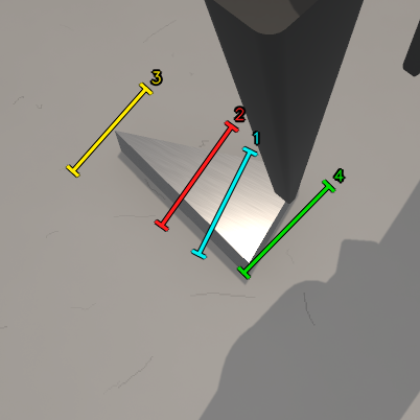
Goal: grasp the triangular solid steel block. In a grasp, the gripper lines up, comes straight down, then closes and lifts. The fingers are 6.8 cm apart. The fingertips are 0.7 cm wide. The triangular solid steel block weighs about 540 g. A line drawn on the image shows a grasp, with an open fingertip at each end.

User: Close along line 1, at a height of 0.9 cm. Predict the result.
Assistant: It's held firmly, and lifts cleanly.
